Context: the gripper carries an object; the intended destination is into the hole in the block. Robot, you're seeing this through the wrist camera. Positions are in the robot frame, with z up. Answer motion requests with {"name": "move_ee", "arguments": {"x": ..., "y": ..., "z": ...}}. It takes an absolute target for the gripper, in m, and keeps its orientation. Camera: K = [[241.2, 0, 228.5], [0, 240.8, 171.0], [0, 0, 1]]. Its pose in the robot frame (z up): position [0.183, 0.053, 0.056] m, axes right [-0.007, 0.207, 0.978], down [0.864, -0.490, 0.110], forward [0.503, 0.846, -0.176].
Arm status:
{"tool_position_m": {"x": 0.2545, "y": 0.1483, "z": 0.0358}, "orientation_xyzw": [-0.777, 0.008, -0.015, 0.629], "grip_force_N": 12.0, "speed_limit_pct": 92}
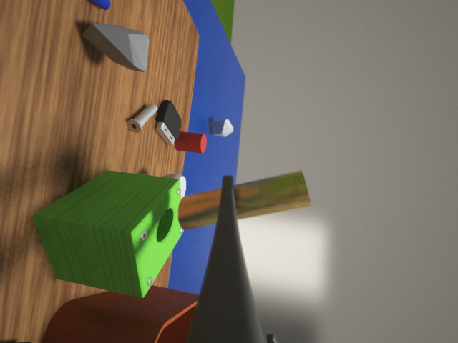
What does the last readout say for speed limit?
92%
